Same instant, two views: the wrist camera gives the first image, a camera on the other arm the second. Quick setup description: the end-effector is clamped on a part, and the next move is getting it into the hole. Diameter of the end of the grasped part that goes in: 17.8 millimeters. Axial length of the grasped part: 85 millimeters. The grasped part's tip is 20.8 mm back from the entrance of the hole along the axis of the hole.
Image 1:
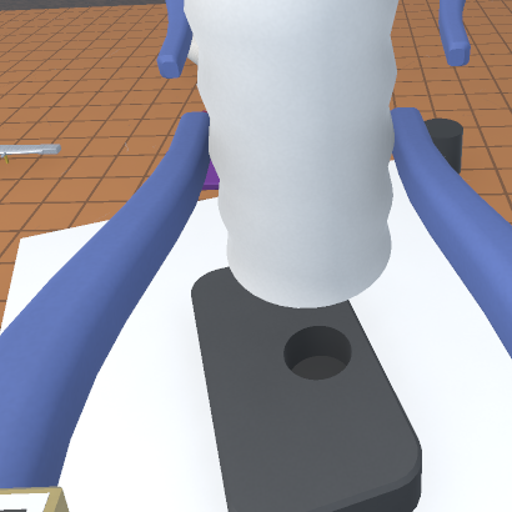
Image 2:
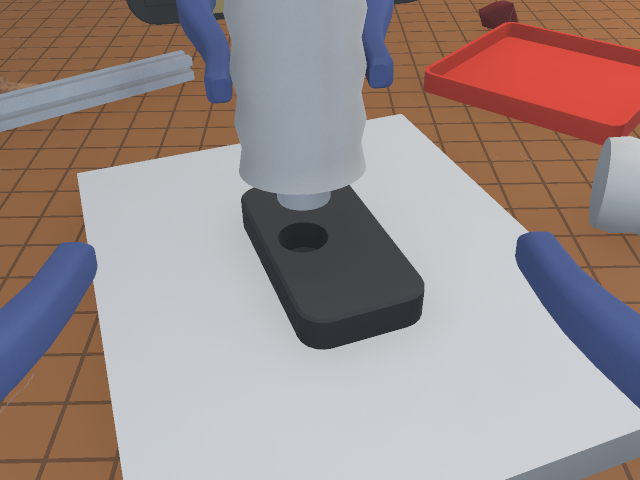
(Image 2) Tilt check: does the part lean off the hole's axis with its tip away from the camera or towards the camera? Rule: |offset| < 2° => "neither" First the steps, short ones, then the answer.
If it were straight, the part would be seen about 57° from end-on
It's seen about 64° from end-on
Its top leans 64 - 57 = 7° away from the camera, so its tip points towards the camera
=> Towards

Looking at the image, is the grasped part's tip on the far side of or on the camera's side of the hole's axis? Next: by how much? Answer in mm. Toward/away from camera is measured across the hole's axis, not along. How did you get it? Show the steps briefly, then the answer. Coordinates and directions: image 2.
Image 2: tip at (304, 198), hole at (303, 236)
Image 1: tip at (311, 273), hole at (317, 351)
Let g be the gap along the axis, d the offset away from image 2's camera, and s the offset to the right in image 2
s ≈ 0.7 mm
In image 2 it looks 12.7 mm out along the axis: 0.8 g + 0.6 d = 12.7
In image 1 it looks 19.0 mm out along the axis: 0.68 g - 0.73 d + 0.06 s = 19.0
Solving: g = 20.8 mm, d = -6.6 mm
=> Camera's side, 6.6 mm

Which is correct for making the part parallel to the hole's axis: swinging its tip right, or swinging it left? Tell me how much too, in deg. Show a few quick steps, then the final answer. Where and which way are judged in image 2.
Tip at (304, 198)
50 mm back along its center line: (297, 47)
If it were straight, that would be at (299, 53)
The difference has a component of 2.4 px left
At about 3.43 px/mm, that's 2.4 / 3.43 = 0.7 mm
Its top leans asin(0.7 / 50) = 1° that way, so its tip points right
=> Left, 1°

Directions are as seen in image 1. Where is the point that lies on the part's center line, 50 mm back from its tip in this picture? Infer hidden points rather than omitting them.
(299, 113)

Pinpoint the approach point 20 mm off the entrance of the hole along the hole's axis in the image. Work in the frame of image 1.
(313, 294)

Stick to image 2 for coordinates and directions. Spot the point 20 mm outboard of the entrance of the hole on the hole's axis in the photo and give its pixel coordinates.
(301, 190)

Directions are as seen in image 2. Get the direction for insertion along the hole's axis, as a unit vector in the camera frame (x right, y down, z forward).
[0.01, 0.80, 0.60]

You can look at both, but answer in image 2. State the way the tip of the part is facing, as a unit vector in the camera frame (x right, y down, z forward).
[0.03, 0.86, 0.50]

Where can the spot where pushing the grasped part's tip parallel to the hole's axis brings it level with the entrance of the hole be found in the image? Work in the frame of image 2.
(305, 248)

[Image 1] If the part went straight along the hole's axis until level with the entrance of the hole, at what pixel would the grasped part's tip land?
(315, 332)

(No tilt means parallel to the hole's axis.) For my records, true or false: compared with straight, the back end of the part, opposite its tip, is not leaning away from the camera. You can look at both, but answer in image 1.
True

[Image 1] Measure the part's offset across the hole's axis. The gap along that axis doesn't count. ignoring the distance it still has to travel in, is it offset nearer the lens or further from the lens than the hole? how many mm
further from the lens, 6.7 mm

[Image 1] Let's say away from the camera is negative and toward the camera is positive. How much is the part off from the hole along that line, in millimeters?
-6.7 mm
